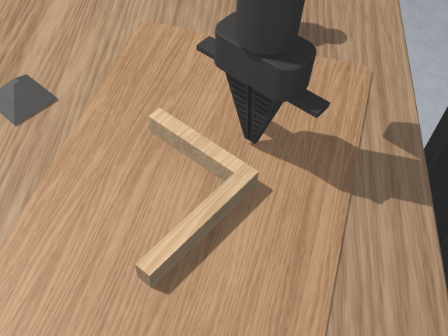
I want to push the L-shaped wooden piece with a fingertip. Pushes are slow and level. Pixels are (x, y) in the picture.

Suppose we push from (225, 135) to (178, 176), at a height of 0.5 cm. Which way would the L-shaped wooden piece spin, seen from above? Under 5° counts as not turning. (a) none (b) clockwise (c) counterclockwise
c
